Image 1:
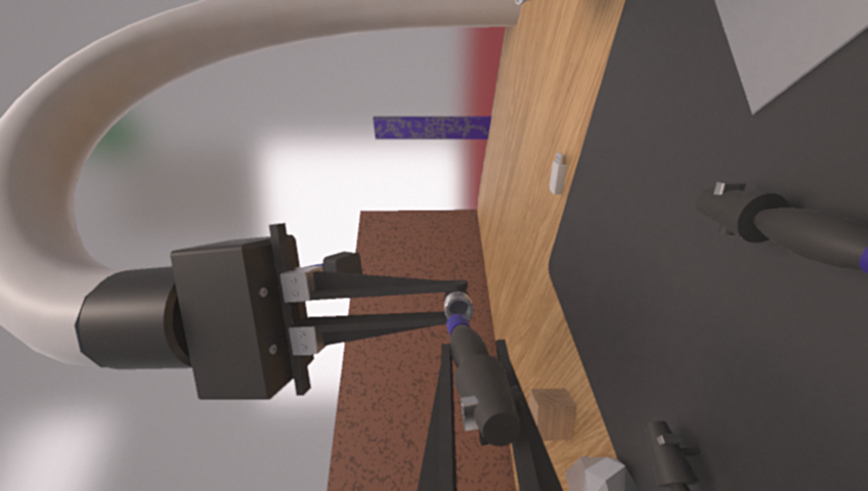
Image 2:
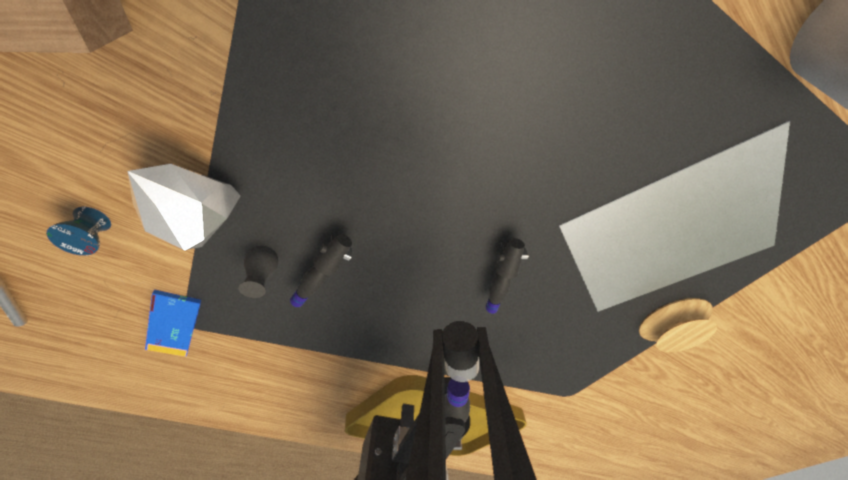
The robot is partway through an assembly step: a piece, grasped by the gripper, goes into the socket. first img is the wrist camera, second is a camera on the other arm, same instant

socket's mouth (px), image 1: (459, 310)
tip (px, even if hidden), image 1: (457, 323)
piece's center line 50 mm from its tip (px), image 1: (480, 380)
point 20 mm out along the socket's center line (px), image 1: (462, 323)
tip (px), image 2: (458, 386)
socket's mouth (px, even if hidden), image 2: (462, 366)
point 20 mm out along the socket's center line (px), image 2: (463, 388)
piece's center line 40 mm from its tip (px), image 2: (454, 415)
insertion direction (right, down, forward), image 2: [-0.10, -0.75, -0.65]
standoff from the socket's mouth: 14 mm
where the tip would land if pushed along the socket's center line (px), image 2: (457, 371)
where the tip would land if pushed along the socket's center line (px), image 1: (455, 314)
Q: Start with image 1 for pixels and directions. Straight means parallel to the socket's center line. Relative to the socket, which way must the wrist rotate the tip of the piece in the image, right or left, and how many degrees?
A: Right, 5 degrees
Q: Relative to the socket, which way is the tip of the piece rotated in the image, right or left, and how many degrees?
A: Left, 5 degrees
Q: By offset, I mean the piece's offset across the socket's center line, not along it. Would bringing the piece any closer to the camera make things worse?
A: No
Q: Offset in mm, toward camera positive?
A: -2 mm
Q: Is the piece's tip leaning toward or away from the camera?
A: It's leaning toward the camera.
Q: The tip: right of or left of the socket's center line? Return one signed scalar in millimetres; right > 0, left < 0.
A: -2
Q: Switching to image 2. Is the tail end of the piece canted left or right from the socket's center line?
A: left
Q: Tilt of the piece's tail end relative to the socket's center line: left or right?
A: left
